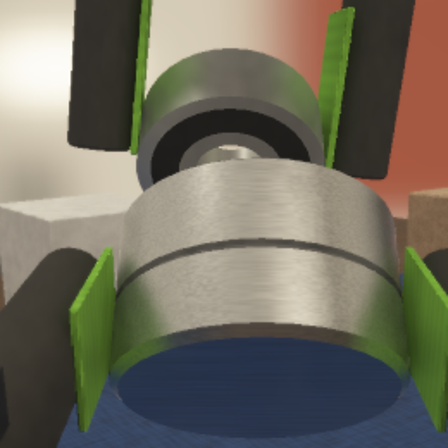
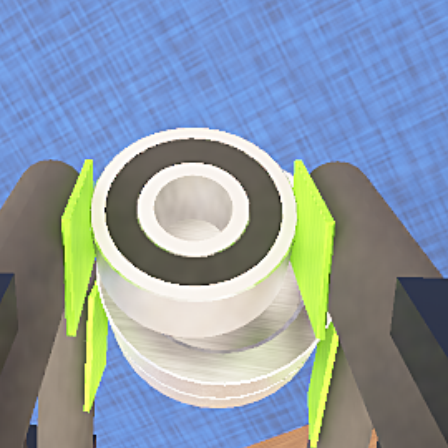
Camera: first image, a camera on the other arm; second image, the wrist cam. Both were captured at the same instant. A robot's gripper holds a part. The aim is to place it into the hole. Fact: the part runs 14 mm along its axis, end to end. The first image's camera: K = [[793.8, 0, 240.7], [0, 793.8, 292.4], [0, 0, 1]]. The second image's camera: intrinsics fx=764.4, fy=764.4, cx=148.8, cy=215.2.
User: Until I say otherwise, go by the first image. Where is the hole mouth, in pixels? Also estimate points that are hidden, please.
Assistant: (257, 239)
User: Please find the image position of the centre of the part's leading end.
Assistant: (230, 172)
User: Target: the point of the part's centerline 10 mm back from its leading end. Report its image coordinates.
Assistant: (231, 138)
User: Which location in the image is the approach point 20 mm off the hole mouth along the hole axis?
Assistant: (256, 154)
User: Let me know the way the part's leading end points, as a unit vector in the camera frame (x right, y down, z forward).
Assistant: [0.00, 0.79, -0.62]
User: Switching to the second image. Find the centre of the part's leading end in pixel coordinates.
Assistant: (191, 249)
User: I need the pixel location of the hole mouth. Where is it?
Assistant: (218, 260)
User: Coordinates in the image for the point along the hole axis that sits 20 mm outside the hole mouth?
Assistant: (221, 224)
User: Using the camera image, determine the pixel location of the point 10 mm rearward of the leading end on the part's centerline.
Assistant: (192, 220)
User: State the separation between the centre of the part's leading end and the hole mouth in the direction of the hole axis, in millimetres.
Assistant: 13 mm
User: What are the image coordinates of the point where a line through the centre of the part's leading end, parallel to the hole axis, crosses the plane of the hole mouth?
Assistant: (191, 271)
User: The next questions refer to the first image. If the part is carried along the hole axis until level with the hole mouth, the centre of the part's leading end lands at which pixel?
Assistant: (230, 230)
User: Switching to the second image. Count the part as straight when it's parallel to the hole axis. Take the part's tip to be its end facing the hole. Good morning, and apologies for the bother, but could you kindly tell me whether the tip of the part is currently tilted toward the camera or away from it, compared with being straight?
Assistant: Toward
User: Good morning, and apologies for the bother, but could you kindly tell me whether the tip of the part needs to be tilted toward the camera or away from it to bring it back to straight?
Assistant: Away
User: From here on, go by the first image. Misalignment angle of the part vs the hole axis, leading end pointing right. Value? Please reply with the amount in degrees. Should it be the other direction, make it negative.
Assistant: 0
